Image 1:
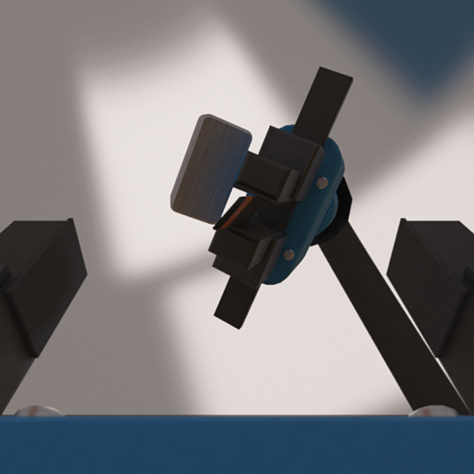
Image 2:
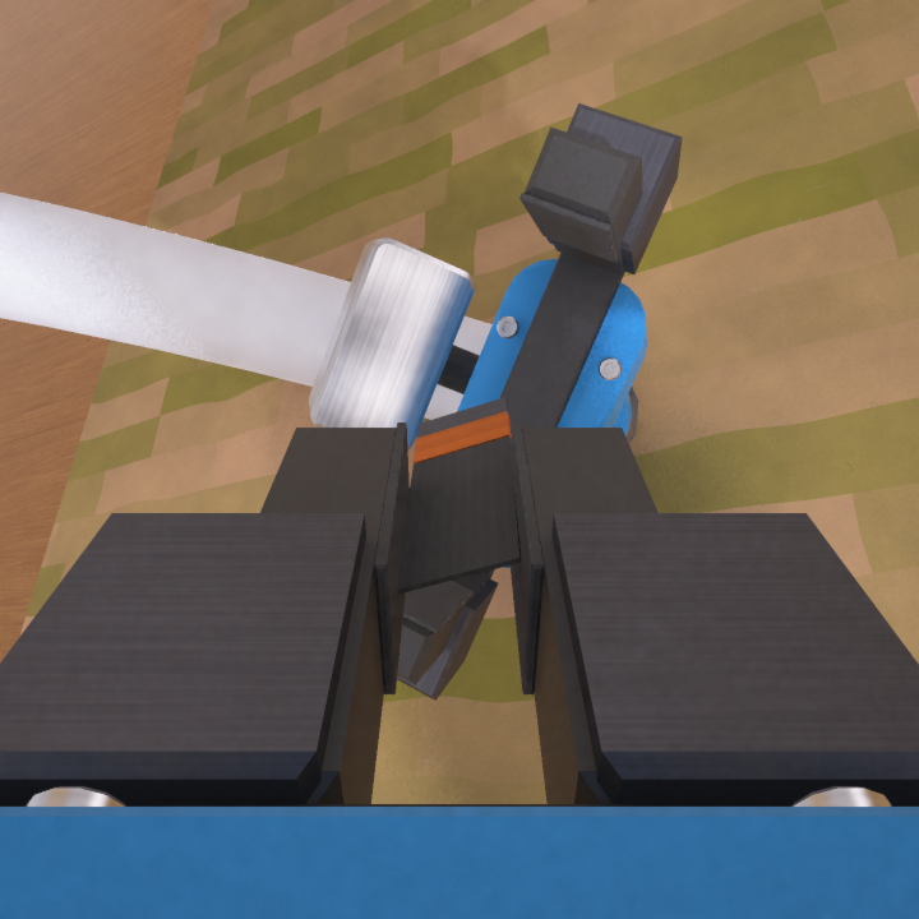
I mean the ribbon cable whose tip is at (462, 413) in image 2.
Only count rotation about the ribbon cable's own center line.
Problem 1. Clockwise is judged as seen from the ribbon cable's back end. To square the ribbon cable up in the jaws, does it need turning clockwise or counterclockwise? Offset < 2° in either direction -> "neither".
Clockwise

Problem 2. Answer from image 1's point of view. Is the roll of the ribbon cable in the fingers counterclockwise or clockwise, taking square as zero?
Clockwise
